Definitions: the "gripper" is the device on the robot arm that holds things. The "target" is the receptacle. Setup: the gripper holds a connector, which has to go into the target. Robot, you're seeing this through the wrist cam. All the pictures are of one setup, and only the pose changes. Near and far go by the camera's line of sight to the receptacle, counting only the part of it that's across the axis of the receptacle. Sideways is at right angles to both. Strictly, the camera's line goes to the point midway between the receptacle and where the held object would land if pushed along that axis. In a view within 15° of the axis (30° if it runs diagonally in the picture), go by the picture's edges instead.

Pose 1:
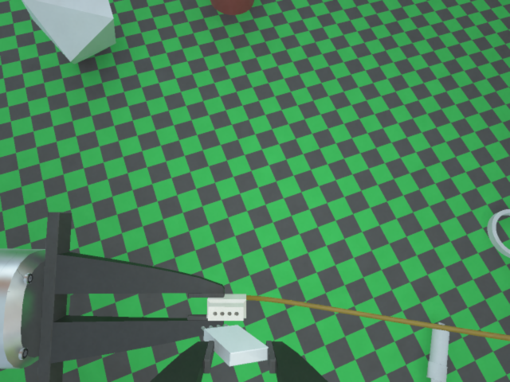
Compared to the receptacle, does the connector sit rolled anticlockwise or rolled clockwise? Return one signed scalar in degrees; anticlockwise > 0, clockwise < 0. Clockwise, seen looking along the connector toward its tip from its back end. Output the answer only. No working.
-2
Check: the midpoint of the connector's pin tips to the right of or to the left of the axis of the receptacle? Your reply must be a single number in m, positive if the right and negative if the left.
-0.0039
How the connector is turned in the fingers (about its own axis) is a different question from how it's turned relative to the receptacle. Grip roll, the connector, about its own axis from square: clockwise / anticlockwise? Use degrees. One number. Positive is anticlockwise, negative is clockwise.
-2
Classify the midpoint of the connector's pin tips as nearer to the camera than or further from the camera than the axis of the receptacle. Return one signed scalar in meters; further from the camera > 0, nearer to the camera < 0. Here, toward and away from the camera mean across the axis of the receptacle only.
0.0015
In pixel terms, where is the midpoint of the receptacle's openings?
(225, 313)

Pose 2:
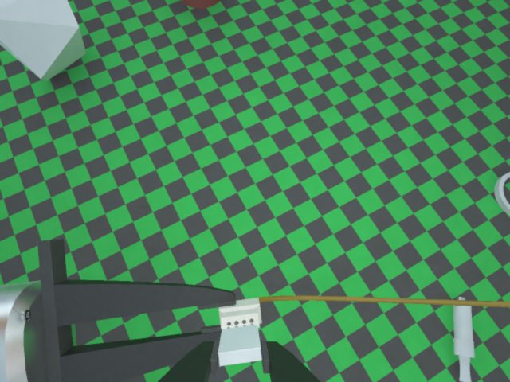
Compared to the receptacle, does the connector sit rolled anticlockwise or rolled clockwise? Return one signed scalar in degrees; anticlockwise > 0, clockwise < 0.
0
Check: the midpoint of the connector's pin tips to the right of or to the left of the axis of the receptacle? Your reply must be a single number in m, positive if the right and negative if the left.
0.0001
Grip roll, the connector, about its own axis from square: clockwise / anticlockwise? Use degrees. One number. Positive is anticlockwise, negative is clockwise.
8
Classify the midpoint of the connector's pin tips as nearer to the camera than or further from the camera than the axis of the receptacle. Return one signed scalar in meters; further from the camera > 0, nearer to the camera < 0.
-0.0001
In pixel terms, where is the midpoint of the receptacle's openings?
(240, 322)

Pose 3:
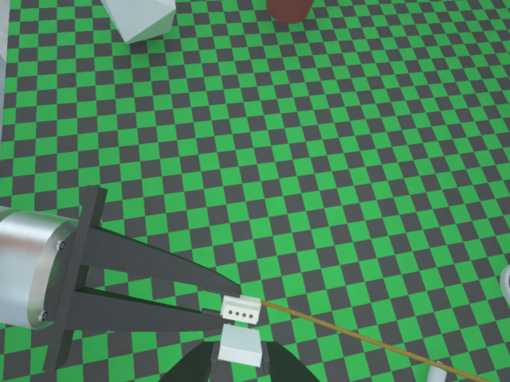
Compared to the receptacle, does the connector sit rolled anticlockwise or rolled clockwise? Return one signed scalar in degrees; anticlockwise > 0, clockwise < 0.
0
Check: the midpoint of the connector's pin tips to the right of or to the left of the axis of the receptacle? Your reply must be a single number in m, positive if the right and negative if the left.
0.0000
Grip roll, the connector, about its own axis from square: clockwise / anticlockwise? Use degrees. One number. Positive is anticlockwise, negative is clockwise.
-11
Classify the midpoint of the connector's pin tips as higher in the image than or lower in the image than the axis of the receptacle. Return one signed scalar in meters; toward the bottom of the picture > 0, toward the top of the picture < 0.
0.0002
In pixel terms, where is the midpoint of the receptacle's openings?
(240, 314)

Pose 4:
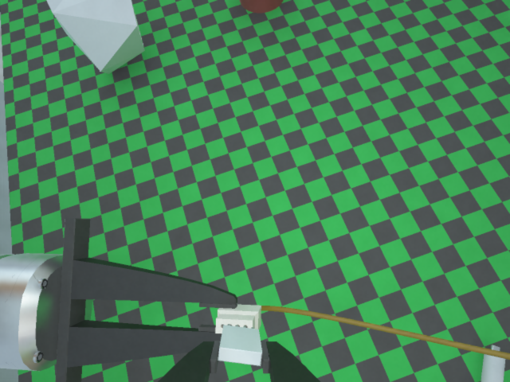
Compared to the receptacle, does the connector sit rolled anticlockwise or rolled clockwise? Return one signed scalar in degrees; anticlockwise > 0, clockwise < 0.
-7
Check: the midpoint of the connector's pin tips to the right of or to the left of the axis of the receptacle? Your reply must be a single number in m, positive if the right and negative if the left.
0.0025
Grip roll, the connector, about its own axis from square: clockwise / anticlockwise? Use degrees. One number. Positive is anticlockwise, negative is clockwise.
-7
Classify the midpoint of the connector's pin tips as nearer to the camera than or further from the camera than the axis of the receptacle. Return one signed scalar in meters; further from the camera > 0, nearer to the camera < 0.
-0.0032
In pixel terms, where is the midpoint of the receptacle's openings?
(234, 326)

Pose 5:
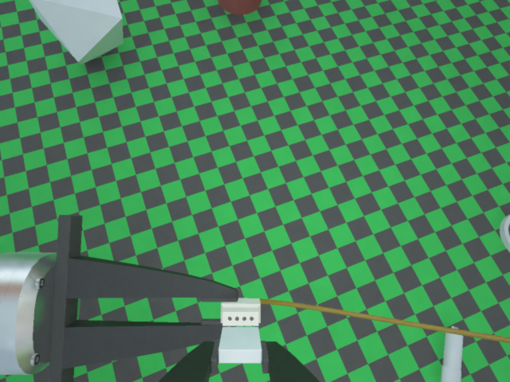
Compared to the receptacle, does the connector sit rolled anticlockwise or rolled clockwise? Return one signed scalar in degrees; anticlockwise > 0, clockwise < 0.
0
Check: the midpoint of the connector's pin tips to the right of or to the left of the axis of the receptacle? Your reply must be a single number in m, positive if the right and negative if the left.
0.0000
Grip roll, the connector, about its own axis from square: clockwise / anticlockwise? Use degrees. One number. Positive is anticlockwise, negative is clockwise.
0
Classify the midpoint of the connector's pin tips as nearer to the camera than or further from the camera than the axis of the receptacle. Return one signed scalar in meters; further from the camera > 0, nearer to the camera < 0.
0.0000
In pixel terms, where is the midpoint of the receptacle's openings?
(240, 318)

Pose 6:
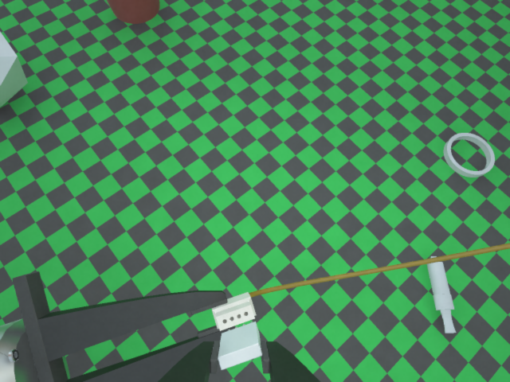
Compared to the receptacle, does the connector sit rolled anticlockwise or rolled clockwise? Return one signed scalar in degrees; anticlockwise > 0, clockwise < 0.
1
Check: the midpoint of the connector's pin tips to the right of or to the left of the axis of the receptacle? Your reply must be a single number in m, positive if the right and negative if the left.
0.0016
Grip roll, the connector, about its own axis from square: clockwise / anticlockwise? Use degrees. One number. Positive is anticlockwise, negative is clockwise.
19
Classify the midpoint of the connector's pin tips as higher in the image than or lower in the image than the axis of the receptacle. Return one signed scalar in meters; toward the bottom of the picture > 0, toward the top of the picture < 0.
0.0017
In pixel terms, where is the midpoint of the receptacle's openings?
(235, 317)
